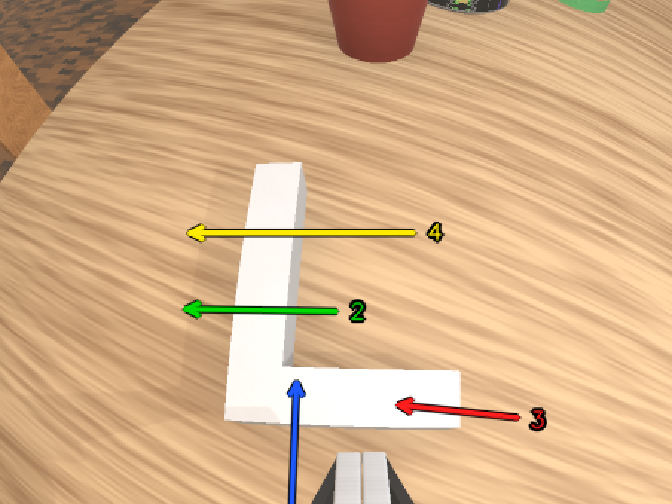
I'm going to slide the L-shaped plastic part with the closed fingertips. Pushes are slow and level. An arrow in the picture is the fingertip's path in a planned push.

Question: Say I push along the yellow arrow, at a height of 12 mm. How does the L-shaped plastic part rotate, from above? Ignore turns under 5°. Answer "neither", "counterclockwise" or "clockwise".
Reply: counterclockwise
